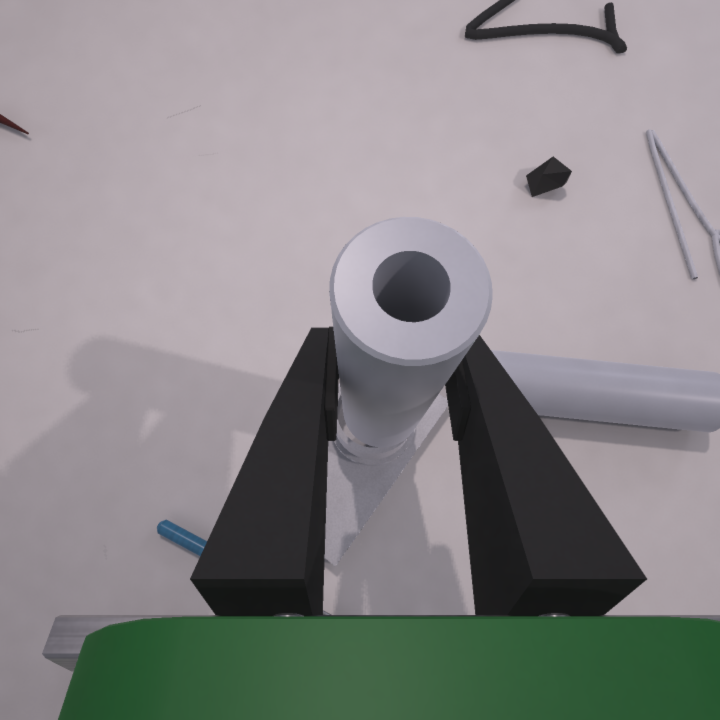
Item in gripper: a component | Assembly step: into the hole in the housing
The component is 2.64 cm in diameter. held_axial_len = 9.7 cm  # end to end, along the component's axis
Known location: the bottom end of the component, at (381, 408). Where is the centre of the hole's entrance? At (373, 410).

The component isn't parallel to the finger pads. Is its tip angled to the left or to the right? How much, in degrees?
Left, 1°
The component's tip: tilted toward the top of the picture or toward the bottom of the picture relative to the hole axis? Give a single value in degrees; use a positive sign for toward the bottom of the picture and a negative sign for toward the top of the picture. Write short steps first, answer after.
Tip at (381, 408)
50 mm back along its center line: (391, 368)
If it were straight, that would be at (390, 368)
The difference has a component of 0.2 px toward the top of the picture
At about 3.86 px/mm, that's 0.2 / 3.86 = 0.1 mm
Its top leans asin(0.1 / 50) = 0° that way
So: 0
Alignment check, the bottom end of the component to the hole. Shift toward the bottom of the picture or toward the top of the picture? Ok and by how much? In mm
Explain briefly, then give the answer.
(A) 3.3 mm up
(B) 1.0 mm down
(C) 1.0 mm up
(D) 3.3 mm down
Tip at (381, 408), hole at (373, 410)
Gap along the axis ≈ 19.0 mm
Pushed straight in, it lands at (379, 418)
Its miss has a component of 8.6 px toward the bottom of the picture
Scale that way ≈ 2.59 px/mm
Offset = 8.6 / 2.59 = 3.3 mm
So: A
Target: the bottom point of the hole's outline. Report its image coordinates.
(374, 447)
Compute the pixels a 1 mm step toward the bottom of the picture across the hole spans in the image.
2.6
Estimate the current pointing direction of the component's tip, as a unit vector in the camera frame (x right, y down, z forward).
[-0.01, 0.30, 0.96]
